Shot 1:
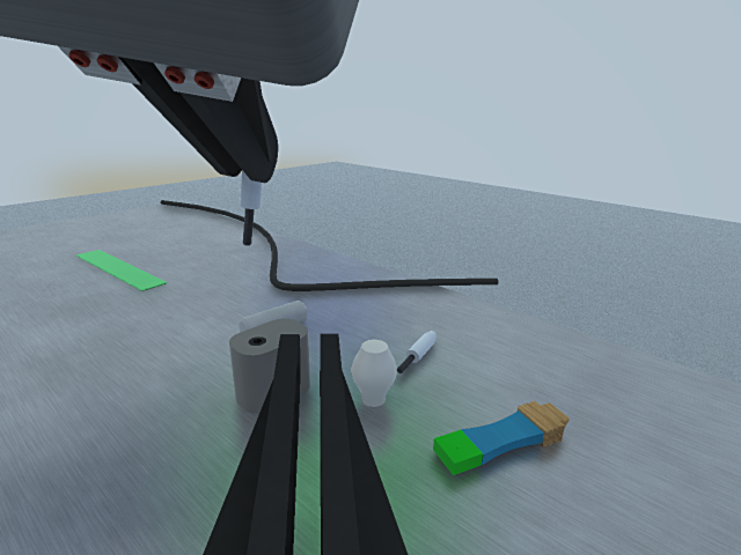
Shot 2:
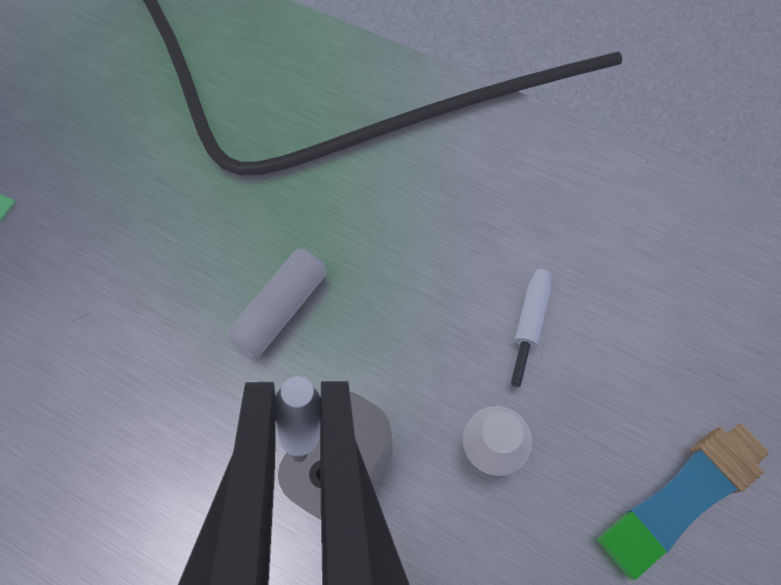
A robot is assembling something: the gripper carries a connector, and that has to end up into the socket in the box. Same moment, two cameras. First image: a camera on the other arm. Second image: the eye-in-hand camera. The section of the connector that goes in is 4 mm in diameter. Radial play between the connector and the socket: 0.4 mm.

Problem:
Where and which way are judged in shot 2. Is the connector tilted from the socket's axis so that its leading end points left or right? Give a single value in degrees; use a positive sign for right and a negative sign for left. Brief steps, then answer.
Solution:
Leading end at (299, 454)
30 mm back along its center line: (298, 421)
If it were straight, that would be at (278, 431)
The difference has a component of 19.3 px right
At about 4.82 px/mm, that's 19.3 / 4.82 = 4.0 mm
Its upper end leans asin(4.0 / 30) = 8° that way, so its leading end points left
=> -8
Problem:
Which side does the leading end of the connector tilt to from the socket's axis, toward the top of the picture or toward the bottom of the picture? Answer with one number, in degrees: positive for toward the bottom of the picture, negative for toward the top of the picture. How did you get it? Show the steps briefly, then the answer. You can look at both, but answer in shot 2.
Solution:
Leading end at (299, 454)
30 mm back along its center line: (298, 421)
If it were straight, that would be at (278, 431)
The difference has a component of 10.5 px toward the top of the picture
At about 4.83 px/mm, that's 10.5 / 4.83 = 2.2 mm
Its upper end leans asin(2.2 / 30) = 4° that way, so its leading end points toward the bottom of the picture
=> 4
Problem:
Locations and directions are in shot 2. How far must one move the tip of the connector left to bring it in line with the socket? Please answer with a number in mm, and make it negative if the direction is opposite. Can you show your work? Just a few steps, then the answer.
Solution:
Leading end at (299, 454), socket at (323, 474)
Gap along the axis ≈ 52.4 mm
Pushed straight in, it lands at (323, 480)
Its miss has a component of 0.6 px right
Scale that way ≈ 3.12 px/mm
Offset = 0.6 / 3.12 = 0.2 mm
=> 0.2
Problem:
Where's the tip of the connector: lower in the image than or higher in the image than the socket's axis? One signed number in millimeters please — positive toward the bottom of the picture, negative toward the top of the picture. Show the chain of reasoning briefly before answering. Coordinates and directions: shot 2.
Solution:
Leading end at (299, 454), socket at (323, 474)
Gap along the axis ≈ 52.4 mm
Pushed straight in, it lands at (323, 480)
Its miss has a component of 6.6 px toward the bottom of the picture
Scale that way ≈ 3.21 px/mm
Offset = 6.6 / 3.21 = 2.1 mm
=> 2.1
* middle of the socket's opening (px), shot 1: (257, 341)
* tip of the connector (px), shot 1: (247, 244)
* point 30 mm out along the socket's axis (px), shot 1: (252, 287)
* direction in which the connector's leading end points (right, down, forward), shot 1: [-0.16, 0.93, 0.34]
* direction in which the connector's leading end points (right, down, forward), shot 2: [-0.11, 0.44, 0.89]
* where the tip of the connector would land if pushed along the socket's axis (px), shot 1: (255, 343)
